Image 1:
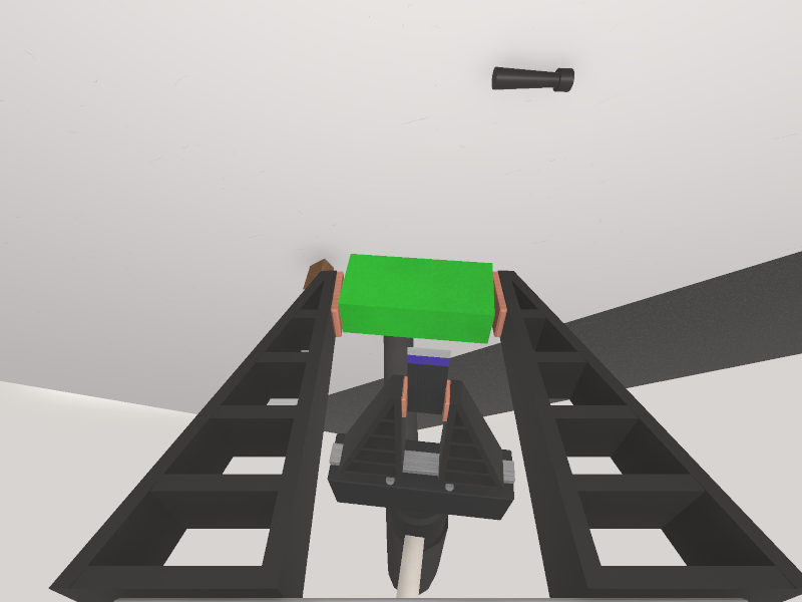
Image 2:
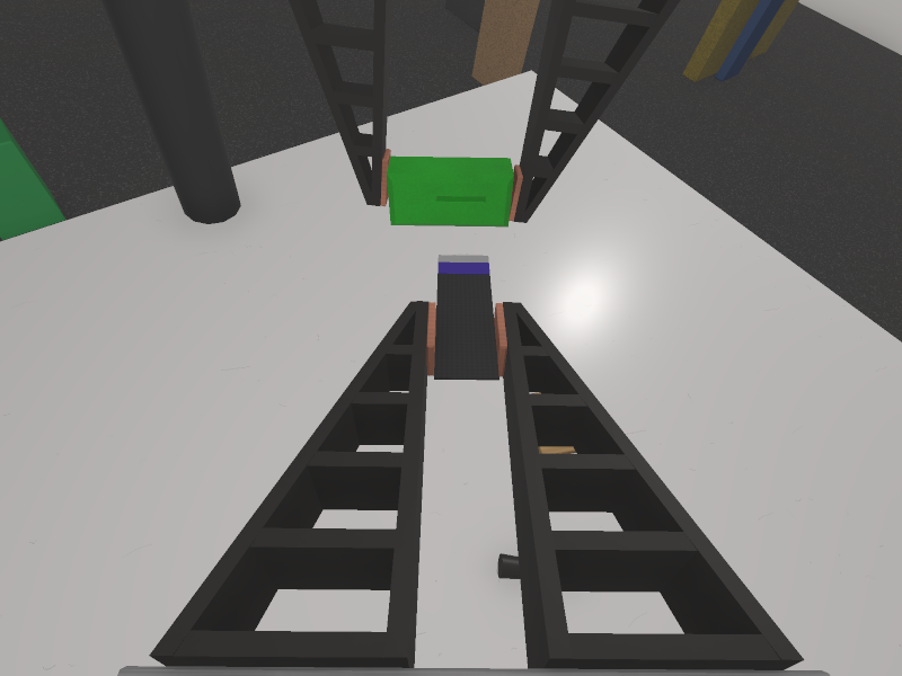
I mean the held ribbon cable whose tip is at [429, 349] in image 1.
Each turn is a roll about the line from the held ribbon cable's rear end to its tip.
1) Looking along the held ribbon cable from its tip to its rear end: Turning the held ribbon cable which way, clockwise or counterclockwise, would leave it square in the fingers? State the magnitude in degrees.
0°
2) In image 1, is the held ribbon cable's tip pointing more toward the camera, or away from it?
Toward
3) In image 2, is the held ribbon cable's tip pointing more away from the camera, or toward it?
Away
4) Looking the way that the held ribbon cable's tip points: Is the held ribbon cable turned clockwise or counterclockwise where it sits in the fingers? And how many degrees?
0°
